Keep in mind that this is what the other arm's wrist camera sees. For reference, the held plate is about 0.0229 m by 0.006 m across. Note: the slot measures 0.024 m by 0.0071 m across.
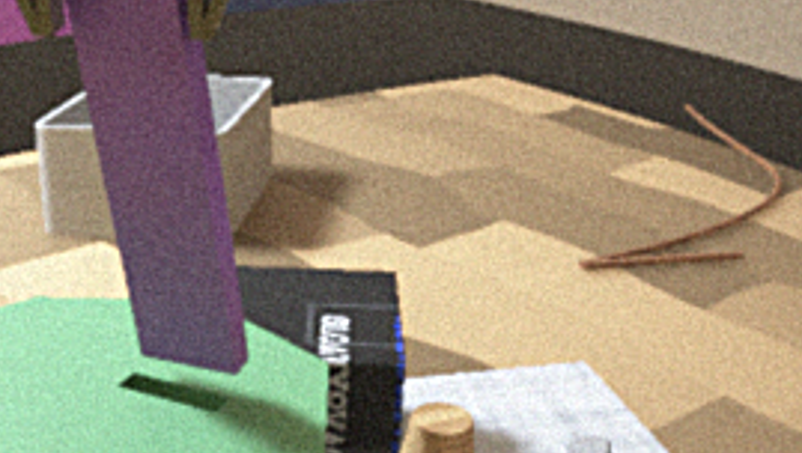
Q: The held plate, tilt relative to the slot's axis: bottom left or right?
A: Right
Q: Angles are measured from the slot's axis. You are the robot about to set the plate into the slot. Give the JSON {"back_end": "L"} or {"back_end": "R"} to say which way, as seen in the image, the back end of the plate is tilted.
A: {"back_end": "L"}
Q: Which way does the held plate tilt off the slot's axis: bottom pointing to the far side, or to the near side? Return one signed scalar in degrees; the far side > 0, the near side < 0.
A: 7.1
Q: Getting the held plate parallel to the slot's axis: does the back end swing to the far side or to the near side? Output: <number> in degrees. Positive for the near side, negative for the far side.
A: -7.1
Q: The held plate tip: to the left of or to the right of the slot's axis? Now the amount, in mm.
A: 4.9 mm right
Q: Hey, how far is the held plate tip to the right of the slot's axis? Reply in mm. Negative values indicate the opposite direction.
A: 4.9
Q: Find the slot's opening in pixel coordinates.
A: [172, 391]
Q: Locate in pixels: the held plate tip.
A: [194, 358]
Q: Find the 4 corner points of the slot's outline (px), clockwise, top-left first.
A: [115, 386], [133, 372], [231, 397], [214, 413]
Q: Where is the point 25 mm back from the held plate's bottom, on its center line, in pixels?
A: [176, 255]
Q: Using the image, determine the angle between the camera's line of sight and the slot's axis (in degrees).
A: 60.4
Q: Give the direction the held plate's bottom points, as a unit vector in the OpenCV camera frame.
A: [0.15, 0.80, 0.58]
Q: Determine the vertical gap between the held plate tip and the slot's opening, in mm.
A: 6.3
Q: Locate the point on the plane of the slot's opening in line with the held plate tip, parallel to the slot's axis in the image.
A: [195, 384]
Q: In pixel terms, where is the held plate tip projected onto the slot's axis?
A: [171, 365]
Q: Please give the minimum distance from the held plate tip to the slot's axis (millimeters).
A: 5.6
